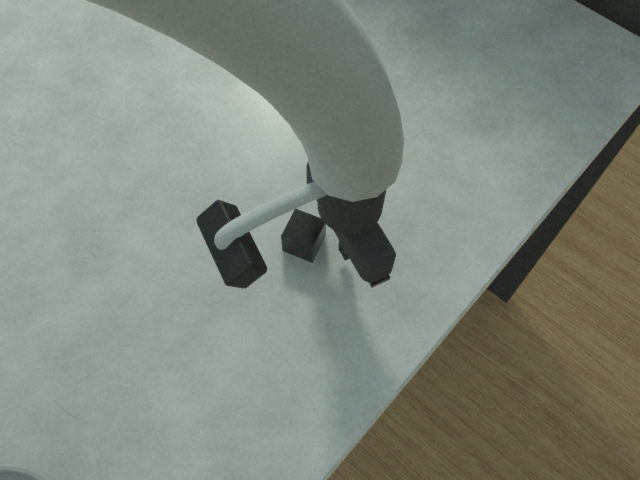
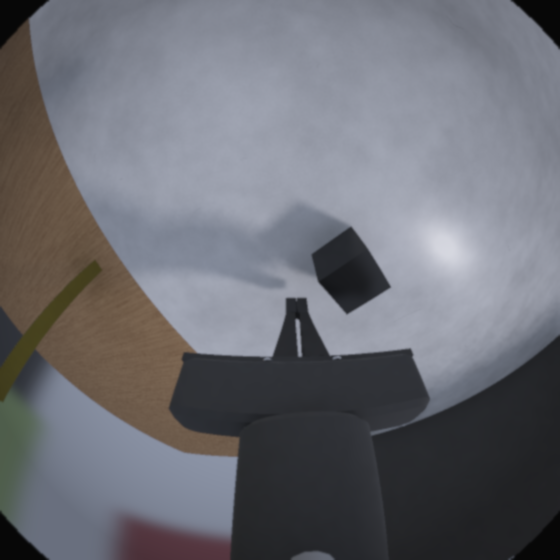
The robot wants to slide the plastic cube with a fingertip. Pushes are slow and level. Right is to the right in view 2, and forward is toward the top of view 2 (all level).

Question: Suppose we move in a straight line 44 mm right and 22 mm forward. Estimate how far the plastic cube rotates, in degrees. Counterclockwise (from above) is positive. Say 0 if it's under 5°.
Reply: 51

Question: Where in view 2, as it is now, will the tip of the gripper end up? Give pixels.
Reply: (360, 276)

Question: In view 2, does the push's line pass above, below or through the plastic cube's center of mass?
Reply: Below it
